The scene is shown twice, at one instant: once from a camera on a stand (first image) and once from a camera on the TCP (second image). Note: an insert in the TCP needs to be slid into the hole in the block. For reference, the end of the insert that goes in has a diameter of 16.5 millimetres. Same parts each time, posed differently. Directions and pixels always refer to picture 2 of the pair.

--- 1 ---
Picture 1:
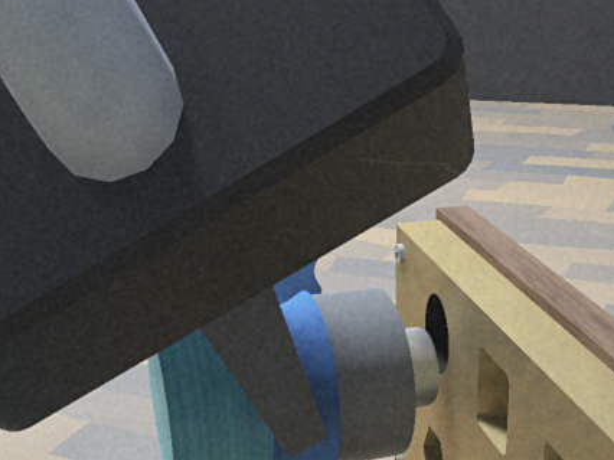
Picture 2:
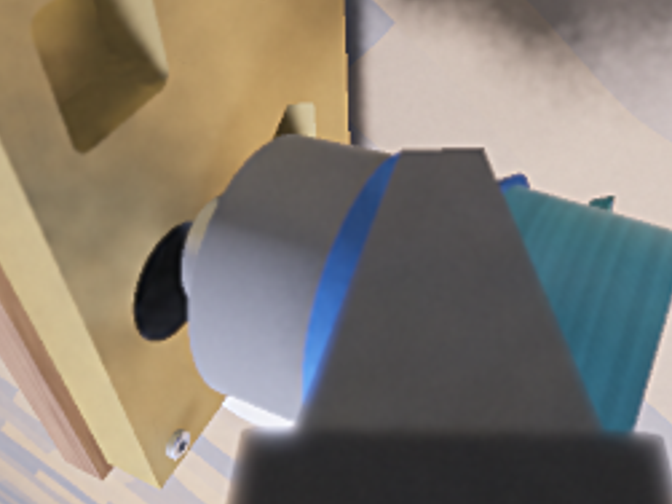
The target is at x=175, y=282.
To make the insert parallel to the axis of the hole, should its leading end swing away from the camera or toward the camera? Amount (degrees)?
Toward, 4°
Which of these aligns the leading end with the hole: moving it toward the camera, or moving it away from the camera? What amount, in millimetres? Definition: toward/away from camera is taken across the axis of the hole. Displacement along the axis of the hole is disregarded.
Toward, 2.5 mm
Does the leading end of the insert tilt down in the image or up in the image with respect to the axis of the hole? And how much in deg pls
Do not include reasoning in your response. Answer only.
Down, 3°

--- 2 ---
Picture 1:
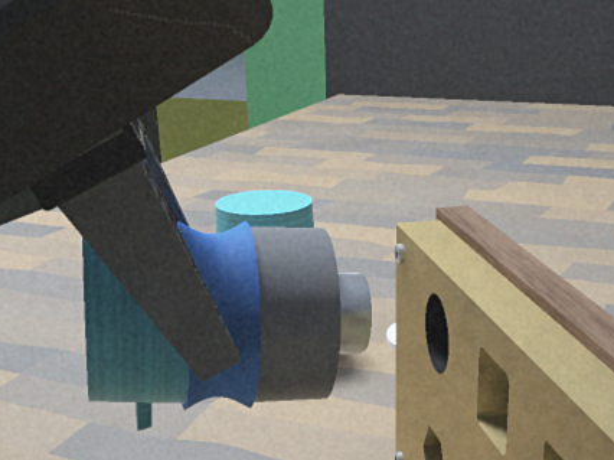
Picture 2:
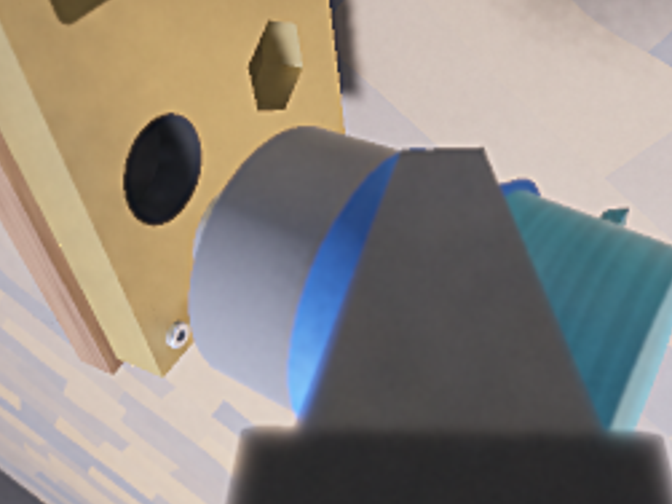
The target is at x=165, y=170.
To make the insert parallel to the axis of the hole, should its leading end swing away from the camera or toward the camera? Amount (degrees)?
Toward, 3°
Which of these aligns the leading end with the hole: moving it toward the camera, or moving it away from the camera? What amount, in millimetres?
Away, 0.7 mm
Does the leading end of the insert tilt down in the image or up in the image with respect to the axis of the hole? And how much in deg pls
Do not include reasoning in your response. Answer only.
Up, 3°

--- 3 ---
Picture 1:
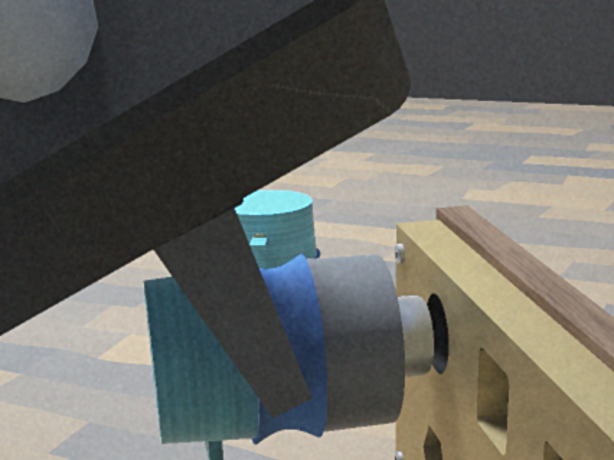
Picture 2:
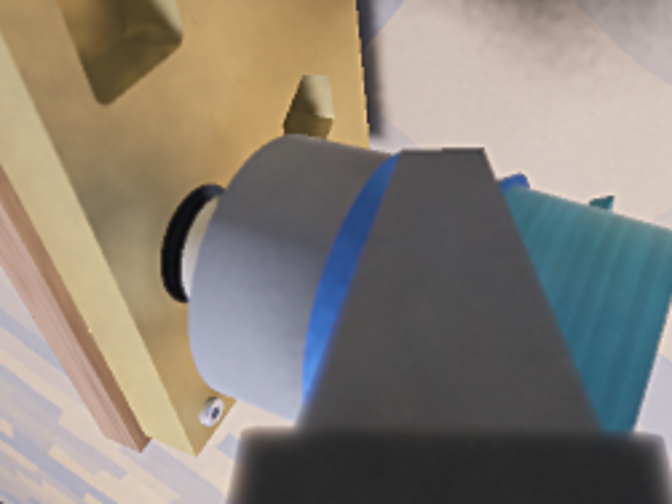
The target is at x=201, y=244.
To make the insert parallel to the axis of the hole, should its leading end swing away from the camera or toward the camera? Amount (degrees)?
0°
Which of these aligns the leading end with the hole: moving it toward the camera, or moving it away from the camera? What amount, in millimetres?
0.0 mm
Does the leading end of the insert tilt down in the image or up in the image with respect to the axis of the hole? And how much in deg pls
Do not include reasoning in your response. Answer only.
0°

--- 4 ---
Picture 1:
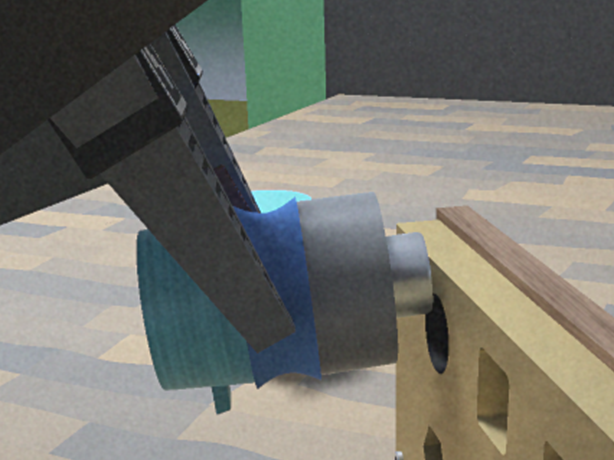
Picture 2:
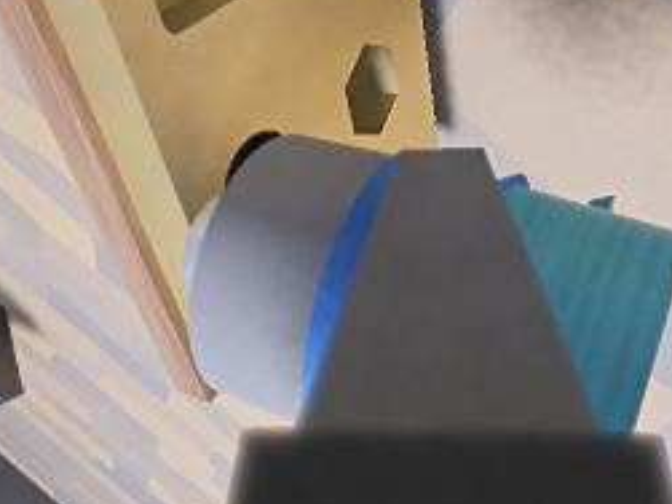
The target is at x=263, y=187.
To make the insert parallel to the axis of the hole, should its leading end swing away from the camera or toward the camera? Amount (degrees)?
Away, 9°
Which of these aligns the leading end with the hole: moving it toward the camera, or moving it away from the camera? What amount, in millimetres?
Away, 8.6 mm
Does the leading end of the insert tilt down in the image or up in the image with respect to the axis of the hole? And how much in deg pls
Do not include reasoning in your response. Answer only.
Up, 1°

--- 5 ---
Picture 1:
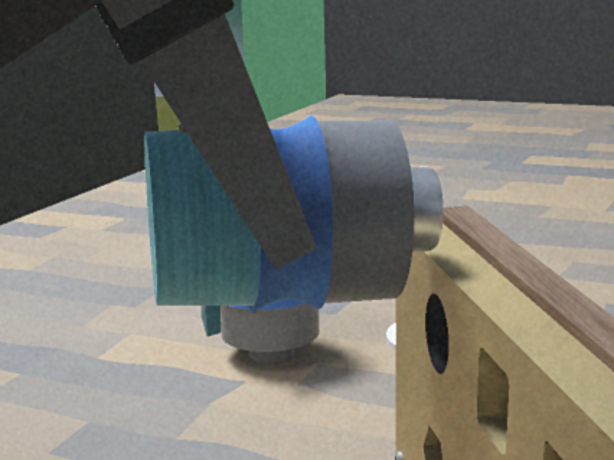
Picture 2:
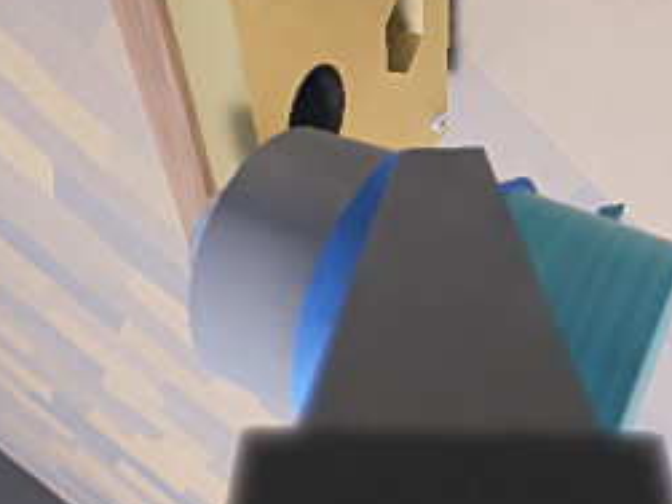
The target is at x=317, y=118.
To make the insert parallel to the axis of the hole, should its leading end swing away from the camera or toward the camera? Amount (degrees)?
Toward, 2°
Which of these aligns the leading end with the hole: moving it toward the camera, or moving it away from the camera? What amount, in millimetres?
Away, 15.8 mm
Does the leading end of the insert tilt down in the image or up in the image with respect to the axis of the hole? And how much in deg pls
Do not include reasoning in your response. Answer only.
Up, 2°

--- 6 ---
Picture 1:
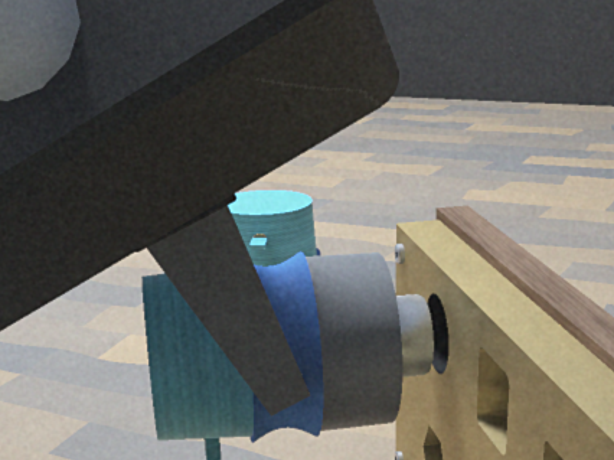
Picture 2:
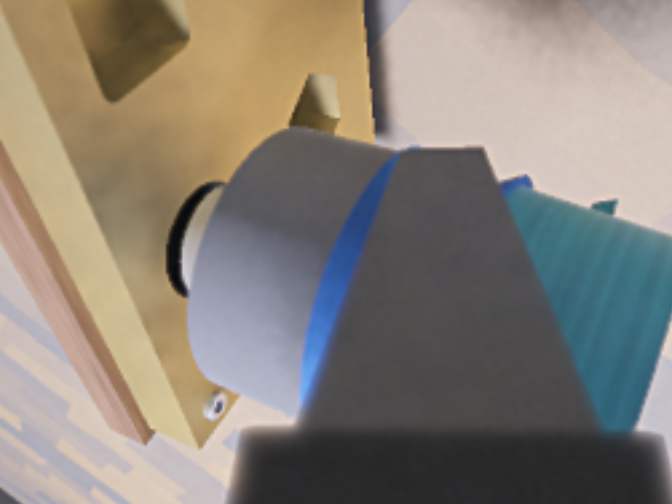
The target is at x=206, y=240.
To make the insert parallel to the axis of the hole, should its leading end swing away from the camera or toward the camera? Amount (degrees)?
Away, 1°
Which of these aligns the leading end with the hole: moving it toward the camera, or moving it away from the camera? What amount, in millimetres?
Away, 2.1 mm
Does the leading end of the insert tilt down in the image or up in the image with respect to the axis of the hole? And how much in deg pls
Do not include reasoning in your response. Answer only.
Up, 1°
